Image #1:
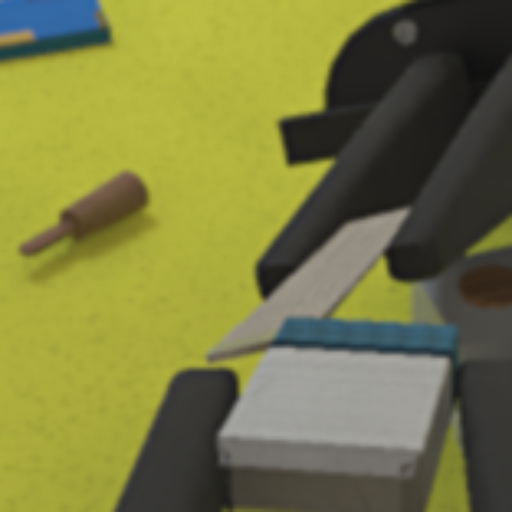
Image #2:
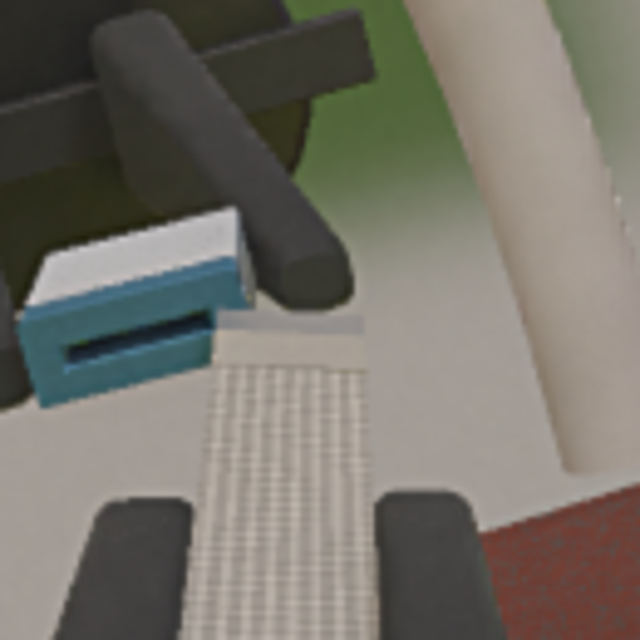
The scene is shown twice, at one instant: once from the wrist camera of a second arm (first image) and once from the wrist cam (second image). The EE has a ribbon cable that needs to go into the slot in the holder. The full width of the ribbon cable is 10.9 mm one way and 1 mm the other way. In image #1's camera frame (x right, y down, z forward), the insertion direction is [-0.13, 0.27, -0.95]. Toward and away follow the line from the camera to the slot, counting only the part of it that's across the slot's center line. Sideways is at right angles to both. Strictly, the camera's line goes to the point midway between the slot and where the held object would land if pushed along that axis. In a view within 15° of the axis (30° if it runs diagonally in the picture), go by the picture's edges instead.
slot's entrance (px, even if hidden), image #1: (372, 354)
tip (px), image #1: (257, 348)
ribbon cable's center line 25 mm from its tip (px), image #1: (327, 276)
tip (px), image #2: (290, 317)
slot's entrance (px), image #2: (136, 339)
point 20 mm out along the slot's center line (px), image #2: (119, 419)
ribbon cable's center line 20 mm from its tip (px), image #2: (287, 434)
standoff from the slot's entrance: 2 mm
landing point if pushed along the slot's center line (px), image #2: (290, 312)
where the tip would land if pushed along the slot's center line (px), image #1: (252, 355)
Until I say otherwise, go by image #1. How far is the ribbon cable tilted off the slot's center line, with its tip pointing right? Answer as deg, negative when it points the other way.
-6
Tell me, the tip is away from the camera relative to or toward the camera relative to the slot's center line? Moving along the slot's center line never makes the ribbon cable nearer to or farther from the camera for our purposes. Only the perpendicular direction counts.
away
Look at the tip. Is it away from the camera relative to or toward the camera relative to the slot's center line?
away
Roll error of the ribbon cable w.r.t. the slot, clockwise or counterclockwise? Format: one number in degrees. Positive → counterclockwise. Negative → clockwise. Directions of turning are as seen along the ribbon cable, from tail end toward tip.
-17
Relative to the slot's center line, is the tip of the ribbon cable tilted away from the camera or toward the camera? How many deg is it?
5 deg toward
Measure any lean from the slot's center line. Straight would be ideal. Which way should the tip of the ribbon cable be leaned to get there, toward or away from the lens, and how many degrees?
Away from the lens, 5°
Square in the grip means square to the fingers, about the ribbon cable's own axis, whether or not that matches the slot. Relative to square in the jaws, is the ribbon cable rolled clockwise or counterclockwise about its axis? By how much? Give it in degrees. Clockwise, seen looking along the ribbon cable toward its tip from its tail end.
4 deg clockwise
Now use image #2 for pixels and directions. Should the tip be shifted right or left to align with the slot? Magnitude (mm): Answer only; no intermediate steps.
11 mm left
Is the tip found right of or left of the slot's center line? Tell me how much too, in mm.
11 mm right
